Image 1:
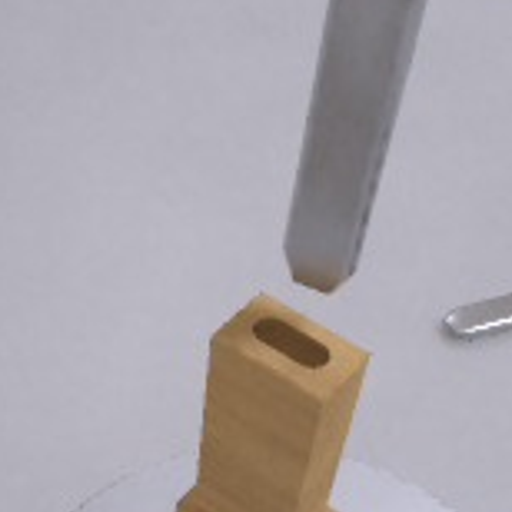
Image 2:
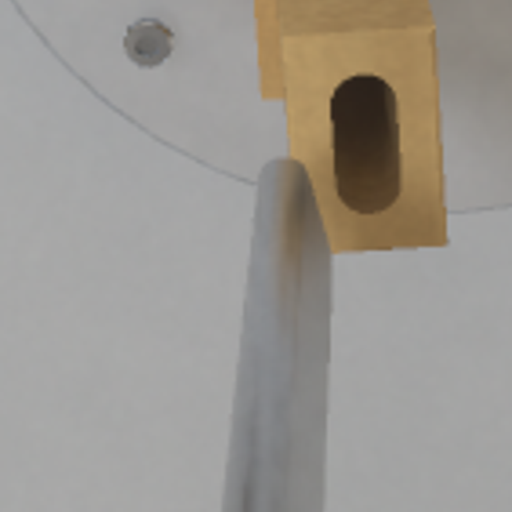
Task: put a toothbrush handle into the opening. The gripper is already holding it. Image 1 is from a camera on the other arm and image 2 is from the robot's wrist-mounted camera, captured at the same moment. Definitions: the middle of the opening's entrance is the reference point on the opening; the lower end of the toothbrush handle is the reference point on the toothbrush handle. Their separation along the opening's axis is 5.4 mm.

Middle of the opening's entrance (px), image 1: (291, 342)
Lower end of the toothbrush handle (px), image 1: (313, 283)
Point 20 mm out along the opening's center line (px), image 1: (316, 209)
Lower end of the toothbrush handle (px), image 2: (297, 195)
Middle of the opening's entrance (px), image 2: (366, 144)
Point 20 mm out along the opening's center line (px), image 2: (386, 267)
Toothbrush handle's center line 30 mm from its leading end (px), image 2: (281, 420)
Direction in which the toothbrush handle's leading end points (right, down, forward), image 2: [0.07, -0.23, 0.97]
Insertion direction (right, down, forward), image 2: [0.00, -0.21, 0.98]
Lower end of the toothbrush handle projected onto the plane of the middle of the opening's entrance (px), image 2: (294, 164)
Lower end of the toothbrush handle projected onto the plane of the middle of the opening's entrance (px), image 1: (307, 316)
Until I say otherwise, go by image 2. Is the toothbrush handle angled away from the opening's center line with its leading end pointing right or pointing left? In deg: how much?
Right, 4°
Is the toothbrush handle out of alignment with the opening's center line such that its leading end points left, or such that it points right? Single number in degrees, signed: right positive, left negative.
4
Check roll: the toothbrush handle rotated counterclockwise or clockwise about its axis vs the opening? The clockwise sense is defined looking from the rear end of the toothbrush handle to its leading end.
Counterclockwise
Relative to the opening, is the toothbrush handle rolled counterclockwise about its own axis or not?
Yes
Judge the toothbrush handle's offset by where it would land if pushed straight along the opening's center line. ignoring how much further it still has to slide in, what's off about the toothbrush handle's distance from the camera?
it's too far
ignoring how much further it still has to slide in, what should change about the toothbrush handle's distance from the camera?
make it closer
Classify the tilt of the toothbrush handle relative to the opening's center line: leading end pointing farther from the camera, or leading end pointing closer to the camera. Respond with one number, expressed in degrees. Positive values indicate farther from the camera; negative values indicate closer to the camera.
-1
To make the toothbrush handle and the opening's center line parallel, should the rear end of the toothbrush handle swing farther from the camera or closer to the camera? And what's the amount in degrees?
Closer, 1°
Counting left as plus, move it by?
-5 mm
